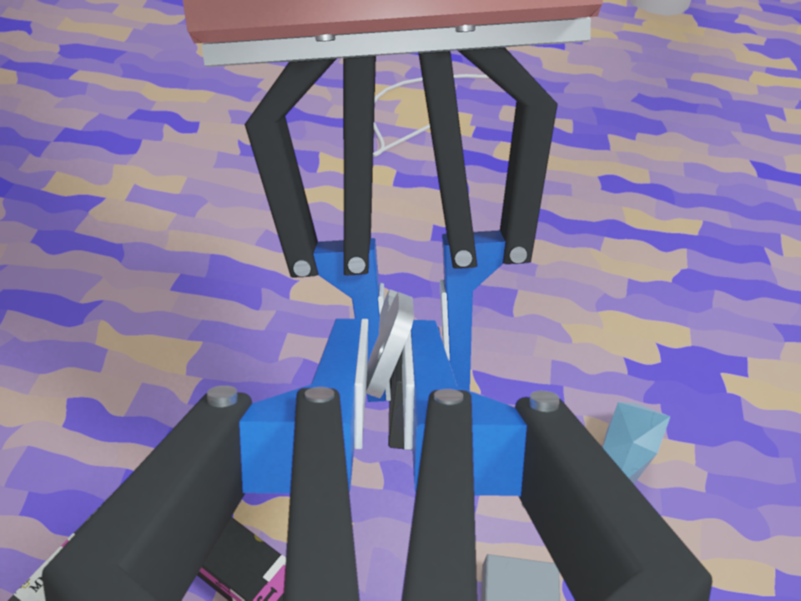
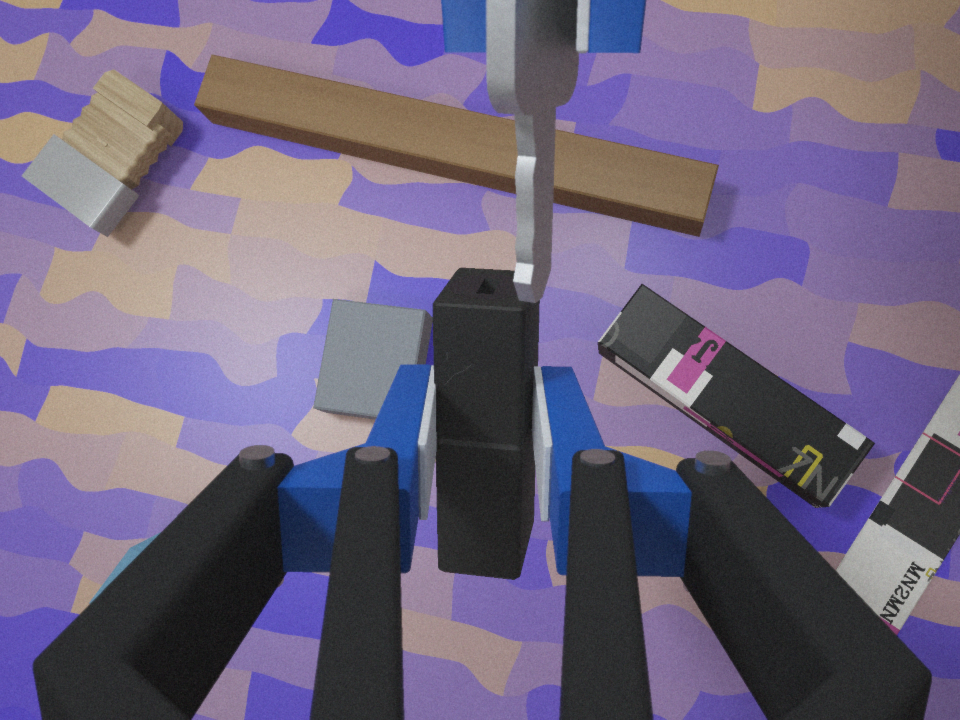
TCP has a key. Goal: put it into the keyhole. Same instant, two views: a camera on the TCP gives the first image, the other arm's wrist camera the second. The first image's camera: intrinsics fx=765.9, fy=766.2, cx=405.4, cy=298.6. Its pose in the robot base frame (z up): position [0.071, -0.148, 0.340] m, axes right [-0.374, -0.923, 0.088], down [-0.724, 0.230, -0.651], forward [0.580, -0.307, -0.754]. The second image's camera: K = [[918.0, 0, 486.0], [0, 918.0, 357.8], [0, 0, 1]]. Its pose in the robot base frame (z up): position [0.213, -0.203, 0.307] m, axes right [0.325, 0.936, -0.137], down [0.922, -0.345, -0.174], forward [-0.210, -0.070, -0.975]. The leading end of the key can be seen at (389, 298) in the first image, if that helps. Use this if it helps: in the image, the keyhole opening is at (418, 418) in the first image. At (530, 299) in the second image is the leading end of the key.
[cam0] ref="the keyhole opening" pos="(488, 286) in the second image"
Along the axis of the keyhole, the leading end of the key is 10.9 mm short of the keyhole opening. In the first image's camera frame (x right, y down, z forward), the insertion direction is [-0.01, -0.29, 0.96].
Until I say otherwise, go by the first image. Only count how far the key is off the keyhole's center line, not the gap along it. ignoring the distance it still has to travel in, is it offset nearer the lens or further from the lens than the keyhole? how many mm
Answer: nearer the lens, 38.4 mm

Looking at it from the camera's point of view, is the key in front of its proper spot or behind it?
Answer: front

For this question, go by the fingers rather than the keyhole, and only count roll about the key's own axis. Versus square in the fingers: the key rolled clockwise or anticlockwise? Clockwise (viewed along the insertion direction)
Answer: Clockwise

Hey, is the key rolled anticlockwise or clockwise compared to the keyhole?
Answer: Clockwise

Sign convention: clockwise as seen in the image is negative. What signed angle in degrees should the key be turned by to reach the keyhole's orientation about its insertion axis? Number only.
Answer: 15.4

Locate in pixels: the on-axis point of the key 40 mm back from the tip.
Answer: (388, 356)

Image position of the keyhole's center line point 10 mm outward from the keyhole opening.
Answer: (419, 434)

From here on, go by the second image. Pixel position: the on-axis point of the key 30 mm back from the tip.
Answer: (536, 46)

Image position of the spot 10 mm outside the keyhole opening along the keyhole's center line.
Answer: (489, 228)

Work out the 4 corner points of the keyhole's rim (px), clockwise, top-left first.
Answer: (485, 278), (501, 279), (493, 294), (475, 293)

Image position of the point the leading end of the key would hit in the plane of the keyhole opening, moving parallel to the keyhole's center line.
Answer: (529, 378)

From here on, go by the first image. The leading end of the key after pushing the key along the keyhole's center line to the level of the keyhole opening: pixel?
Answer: (390, 286)
